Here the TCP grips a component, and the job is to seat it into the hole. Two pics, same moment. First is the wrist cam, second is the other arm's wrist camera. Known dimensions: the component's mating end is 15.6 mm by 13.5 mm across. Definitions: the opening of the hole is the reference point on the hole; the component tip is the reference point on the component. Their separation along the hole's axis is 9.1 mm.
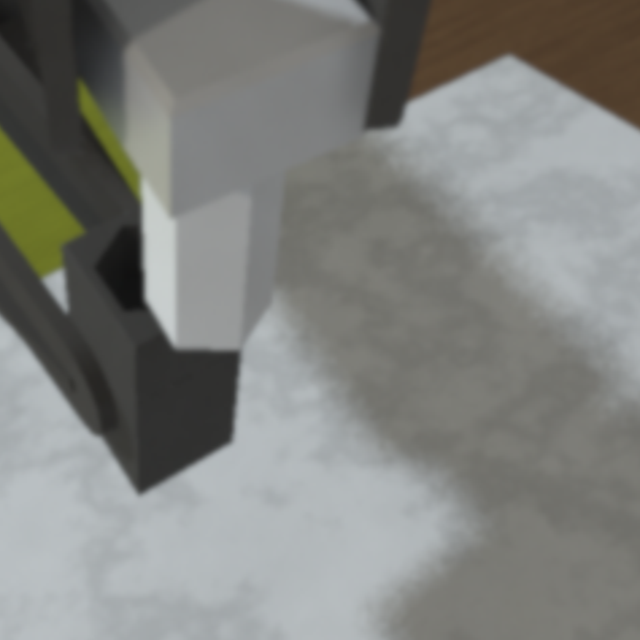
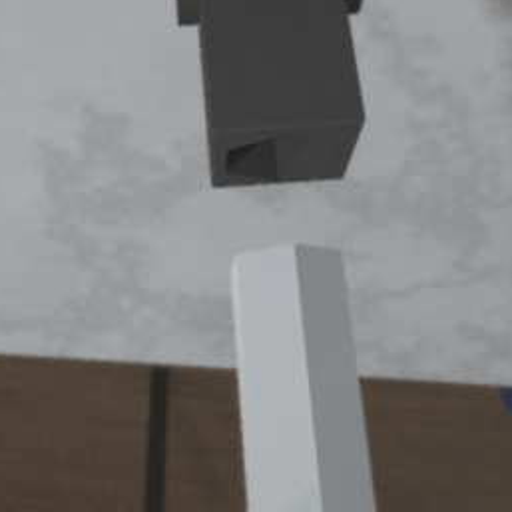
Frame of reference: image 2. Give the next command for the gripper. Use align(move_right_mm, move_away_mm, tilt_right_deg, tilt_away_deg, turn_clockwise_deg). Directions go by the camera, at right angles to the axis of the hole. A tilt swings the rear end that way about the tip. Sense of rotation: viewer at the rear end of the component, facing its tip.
align(1.3, -13.3, 1, 0, -4)
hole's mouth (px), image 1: (152, 266)
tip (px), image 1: (209, 301)
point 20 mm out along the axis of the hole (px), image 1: (152, 174)
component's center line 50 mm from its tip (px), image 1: (218, 16)
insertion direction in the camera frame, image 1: [0.01, 0.63, 0.77]
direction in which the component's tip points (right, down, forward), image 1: [0.02, 0.63, 0.78]
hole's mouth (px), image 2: (283, 158)
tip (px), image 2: (284, 260)
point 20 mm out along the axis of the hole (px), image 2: (303, 326)
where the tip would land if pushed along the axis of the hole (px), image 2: (277, 193)
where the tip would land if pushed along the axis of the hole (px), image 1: (206, 339)
